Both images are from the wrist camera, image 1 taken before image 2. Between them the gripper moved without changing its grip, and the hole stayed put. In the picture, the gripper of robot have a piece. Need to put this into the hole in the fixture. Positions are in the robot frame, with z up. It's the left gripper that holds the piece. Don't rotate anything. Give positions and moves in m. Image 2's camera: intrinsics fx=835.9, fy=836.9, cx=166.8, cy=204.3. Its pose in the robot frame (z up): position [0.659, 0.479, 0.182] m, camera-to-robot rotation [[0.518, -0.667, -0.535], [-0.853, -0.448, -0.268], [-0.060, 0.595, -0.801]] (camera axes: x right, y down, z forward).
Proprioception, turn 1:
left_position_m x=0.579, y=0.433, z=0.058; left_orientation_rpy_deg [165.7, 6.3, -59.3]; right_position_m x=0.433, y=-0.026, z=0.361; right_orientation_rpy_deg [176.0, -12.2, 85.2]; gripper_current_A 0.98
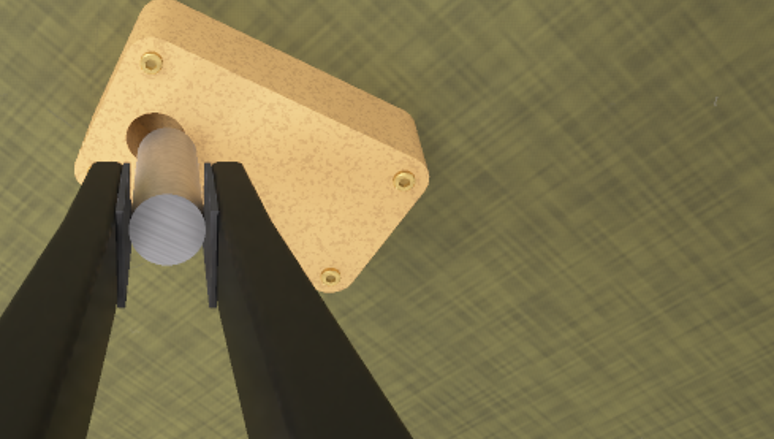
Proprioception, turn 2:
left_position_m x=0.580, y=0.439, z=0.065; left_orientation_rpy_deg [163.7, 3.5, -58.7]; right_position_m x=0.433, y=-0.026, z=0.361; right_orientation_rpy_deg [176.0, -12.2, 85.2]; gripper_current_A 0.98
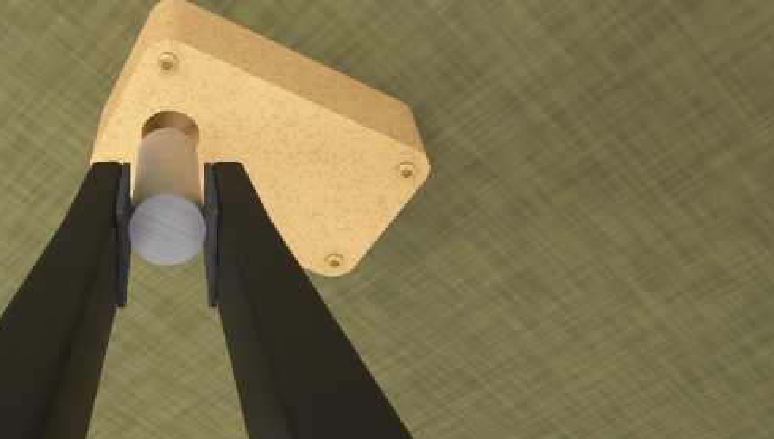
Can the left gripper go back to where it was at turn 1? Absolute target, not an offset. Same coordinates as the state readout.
x=0.579, y=0.433, z=0.058
